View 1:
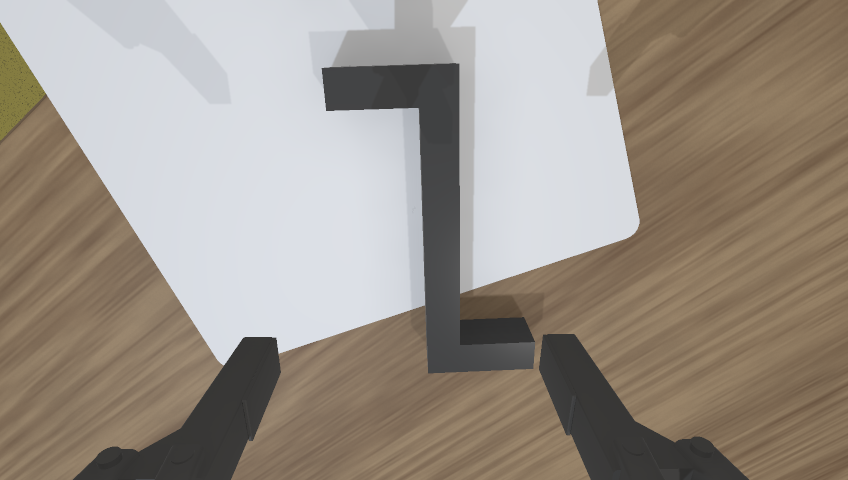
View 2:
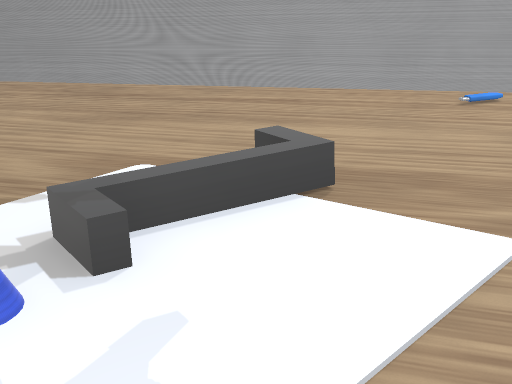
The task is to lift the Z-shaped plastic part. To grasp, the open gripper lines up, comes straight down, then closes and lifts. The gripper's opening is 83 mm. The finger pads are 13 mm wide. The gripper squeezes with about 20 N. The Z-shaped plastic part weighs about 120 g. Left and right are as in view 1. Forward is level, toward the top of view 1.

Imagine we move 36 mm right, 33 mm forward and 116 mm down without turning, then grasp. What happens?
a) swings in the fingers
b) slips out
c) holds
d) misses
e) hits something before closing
c

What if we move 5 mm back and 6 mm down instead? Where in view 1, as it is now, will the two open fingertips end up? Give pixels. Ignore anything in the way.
[285, 357] and [534, 354]
